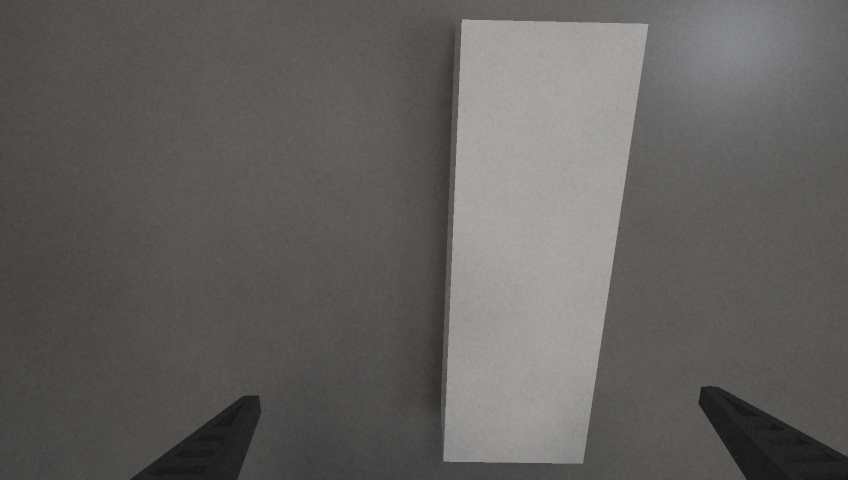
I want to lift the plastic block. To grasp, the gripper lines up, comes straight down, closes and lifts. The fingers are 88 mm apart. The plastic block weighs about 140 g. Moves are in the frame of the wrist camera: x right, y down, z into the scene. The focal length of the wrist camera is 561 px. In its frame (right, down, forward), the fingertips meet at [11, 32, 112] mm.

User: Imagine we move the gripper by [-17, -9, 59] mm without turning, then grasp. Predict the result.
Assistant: A finger hits the plastic block on the way in.
